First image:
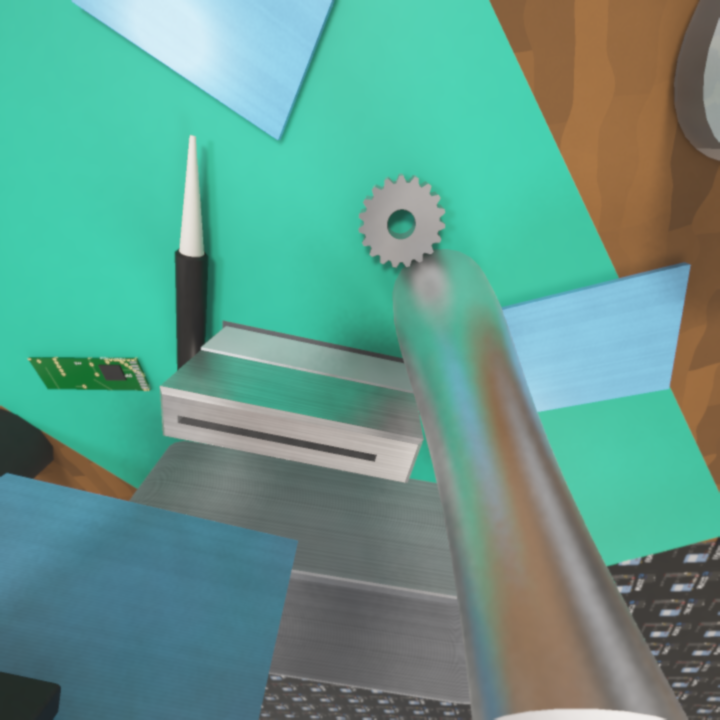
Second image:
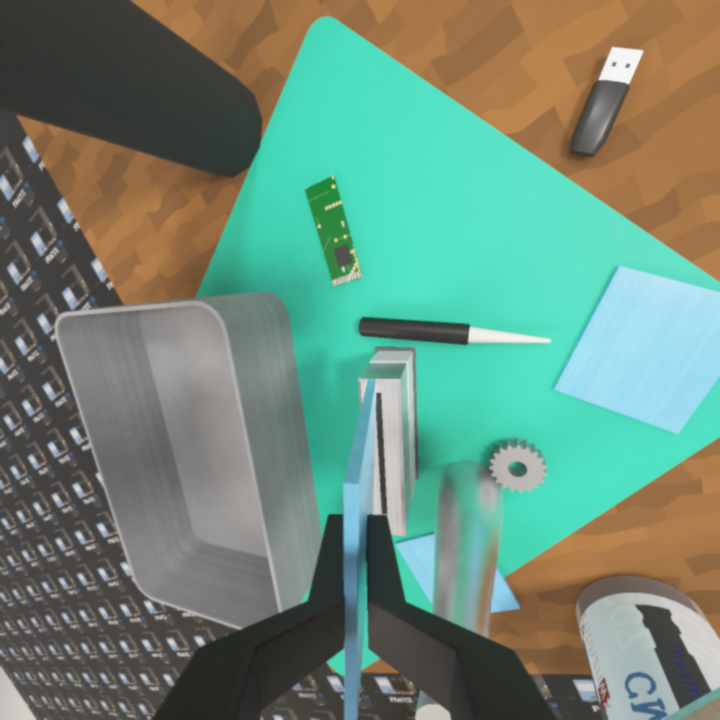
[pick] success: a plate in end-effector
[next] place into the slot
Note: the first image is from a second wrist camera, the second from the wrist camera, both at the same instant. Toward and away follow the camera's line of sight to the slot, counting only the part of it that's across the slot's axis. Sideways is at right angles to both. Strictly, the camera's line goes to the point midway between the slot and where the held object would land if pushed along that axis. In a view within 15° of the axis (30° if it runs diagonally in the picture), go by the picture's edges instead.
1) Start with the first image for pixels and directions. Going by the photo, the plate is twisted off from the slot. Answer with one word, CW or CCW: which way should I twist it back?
CCW
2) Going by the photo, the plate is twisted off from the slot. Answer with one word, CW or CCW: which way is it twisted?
CW
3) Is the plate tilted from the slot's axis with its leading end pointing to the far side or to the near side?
Far side
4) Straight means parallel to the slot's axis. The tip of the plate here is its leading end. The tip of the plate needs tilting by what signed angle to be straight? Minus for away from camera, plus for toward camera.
+8°
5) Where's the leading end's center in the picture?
(157, 512)
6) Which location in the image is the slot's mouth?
(277, 439)
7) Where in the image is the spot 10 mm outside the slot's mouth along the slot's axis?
(269, 459)
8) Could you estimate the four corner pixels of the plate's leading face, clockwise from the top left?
(7, 472), (298, 540), (295, 549), (8, 483)
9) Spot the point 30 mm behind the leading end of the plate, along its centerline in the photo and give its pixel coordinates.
(47, 654)
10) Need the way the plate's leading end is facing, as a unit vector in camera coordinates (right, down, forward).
[0.01, -0.32, 0.95]
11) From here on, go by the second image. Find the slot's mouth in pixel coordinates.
(381, 456)
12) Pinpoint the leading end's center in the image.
(370, 462)
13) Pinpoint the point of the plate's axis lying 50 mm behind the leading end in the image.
(356, 574)
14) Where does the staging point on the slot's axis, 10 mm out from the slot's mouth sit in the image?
(377, 467)
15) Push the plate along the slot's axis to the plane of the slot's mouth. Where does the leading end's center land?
(386, 421)
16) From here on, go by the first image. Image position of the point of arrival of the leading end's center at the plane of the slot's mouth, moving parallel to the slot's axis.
(221, 420)
